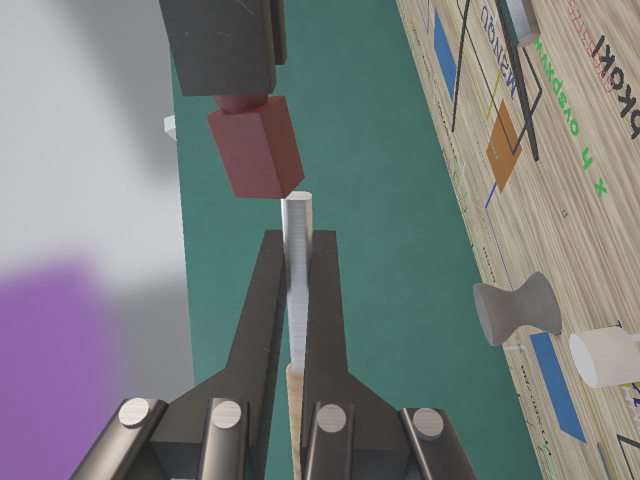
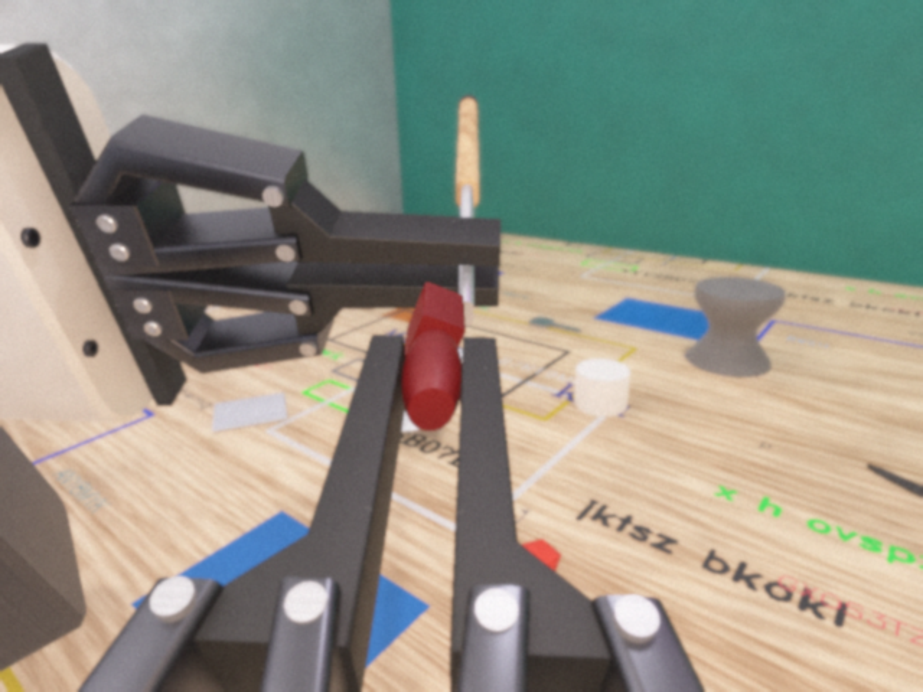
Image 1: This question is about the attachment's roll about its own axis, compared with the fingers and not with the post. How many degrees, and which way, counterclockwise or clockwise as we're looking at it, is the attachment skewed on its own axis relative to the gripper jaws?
22.0 degrees clockwise

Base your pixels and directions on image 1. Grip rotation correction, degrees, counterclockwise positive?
+22.0°

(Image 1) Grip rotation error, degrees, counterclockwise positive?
-22.0°

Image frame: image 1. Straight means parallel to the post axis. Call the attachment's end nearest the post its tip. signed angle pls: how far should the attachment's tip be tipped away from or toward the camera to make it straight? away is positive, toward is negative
+3.7°

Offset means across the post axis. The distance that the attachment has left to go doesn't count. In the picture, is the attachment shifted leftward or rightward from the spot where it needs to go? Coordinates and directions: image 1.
It's shifted leftward.

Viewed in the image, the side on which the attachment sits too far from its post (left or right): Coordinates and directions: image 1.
Left

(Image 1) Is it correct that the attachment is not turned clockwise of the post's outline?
No

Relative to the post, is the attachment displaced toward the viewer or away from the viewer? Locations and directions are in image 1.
Toward the viewer

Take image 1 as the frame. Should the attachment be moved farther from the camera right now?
Yes

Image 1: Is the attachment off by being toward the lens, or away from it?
Toward the lens, 6.3 mm.

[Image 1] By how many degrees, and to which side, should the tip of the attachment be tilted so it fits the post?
11.5° to the left

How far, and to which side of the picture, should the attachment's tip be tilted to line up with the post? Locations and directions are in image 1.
11.5° to the left

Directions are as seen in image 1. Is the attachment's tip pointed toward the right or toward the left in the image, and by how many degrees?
Toward the right, 11.5°
